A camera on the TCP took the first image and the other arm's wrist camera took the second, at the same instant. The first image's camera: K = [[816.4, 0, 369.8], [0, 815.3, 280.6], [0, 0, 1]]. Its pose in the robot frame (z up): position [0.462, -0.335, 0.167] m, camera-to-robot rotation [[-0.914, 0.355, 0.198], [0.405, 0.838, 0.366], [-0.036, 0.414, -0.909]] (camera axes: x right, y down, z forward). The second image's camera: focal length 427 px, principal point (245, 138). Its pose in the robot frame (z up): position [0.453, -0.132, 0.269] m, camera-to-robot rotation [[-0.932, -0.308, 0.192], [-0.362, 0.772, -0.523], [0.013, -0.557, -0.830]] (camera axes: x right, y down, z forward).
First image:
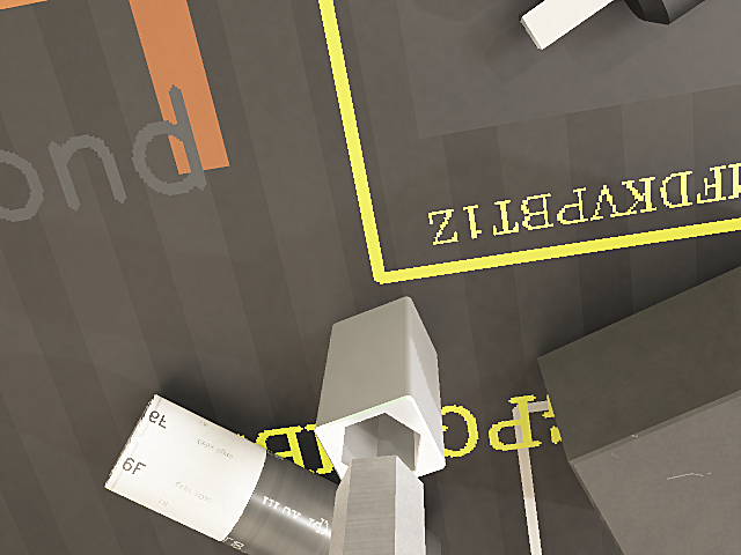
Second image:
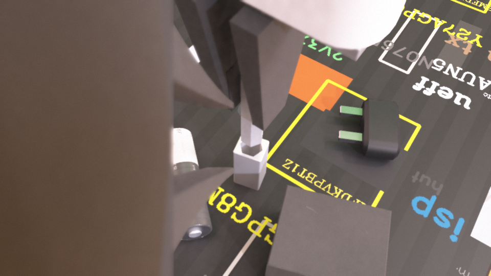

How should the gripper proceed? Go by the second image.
Turn the held object 16° counterclockwise, as seen from its back end. Then push it straight in.
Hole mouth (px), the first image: (380, 449)
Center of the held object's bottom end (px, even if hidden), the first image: (379, 484)
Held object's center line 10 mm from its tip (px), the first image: (377, 529)
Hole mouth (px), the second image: (251, 146)
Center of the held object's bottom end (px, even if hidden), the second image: (251, 137)
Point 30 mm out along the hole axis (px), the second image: (252, 116)
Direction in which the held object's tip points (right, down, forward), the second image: [-0.01, 0.55, 0.83]
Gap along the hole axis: 9 mm
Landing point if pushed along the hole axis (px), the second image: (251, 146)
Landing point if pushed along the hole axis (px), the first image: (381, 449)

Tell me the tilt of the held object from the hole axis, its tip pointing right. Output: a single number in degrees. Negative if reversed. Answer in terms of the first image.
0
